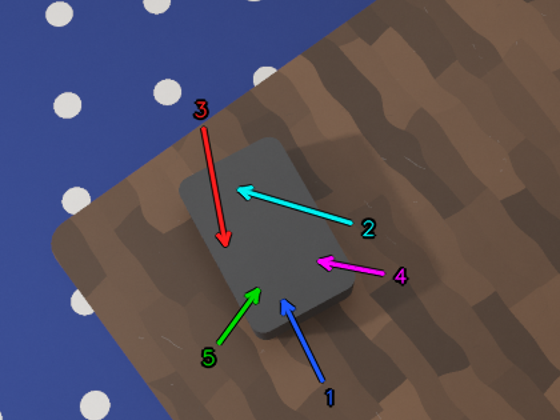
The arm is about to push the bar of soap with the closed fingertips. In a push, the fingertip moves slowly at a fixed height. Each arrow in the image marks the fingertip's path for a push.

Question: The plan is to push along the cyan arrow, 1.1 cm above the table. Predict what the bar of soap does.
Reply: It slides, and turns counterclockwise by about 30° (seen from above).
